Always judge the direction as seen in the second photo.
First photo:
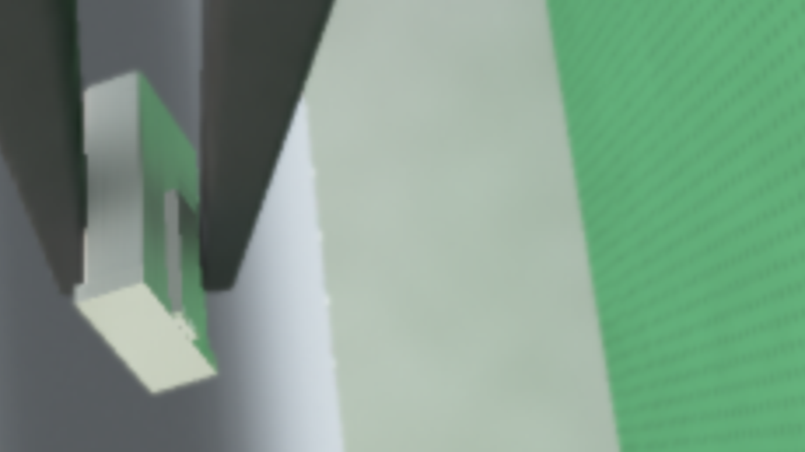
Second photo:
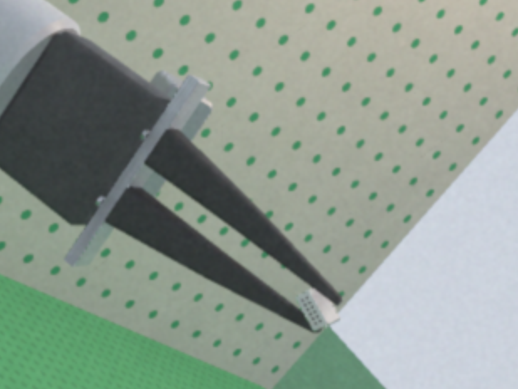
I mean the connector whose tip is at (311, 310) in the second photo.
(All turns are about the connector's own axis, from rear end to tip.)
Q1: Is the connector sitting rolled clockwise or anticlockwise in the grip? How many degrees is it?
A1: 25° clockwise
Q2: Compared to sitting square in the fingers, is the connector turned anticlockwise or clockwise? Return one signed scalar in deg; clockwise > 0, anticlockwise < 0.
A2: 25
